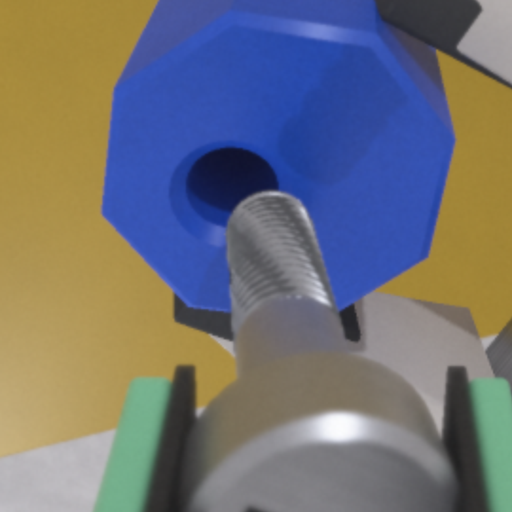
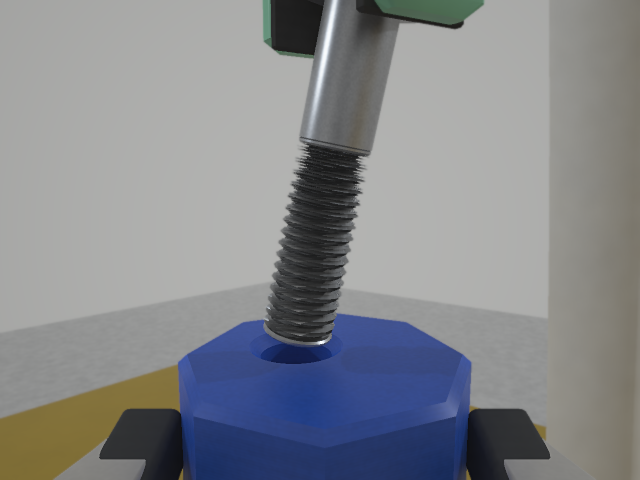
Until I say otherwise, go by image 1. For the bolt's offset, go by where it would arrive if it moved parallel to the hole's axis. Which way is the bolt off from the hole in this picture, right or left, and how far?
Right, 5.9 mm

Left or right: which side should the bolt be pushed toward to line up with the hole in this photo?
left

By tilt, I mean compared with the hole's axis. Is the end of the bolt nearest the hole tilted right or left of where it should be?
left

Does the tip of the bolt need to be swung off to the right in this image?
Yes.

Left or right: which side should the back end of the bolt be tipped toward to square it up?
Left

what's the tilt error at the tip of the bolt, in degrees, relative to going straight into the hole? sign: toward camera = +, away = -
-9.8°

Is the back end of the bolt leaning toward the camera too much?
Yes

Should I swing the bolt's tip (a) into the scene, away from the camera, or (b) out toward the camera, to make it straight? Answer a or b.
b

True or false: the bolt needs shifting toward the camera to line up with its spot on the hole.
True
